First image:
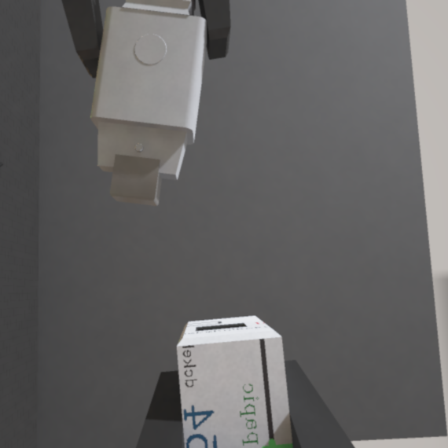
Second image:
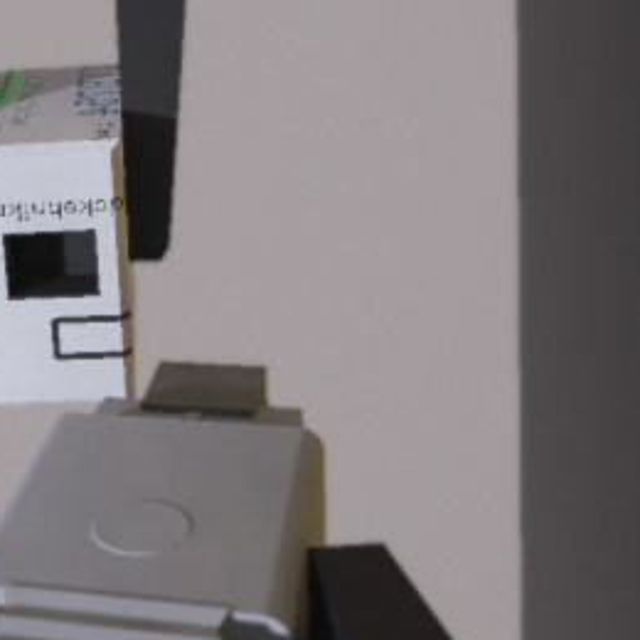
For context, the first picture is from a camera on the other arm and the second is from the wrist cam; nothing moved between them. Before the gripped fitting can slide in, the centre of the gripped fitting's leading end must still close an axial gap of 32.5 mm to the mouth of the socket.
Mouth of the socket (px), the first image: (220, 326)
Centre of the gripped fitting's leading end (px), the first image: (134, 201)
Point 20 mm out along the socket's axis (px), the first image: (213, 243)
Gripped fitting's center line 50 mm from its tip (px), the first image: (160, 12)
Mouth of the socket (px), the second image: (51, 265)
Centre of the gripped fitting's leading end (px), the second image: (214, 397)
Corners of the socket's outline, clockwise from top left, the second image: (4, 236), (93, 231), (97, 294), (10, 297)
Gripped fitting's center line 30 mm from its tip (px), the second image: (160, 558)
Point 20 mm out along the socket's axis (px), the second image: (41, 328)
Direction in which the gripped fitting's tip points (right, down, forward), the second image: [0.29, -0.29, 0.91]
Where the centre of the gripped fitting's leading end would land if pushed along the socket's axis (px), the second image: (199, 282)
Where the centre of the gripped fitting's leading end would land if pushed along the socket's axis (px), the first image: (144, 332)
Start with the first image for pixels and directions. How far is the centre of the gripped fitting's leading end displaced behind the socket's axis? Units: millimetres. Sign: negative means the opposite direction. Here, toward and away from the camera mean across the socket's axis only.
+4.3
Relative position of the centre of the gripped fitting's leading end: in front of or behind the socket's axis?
Behind
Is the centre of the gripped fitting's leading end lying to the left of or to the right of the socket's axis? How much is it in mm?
Left, 18.3 mm
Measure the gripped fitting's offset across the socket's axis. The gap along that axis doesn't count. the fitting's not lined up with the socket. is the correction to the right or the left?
to the right
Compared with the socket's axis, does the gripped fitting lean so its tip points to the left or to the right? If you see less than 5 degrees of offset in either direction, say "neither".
Left
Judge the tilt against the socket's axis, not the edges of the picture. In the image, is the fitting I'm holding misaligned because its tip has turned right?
No
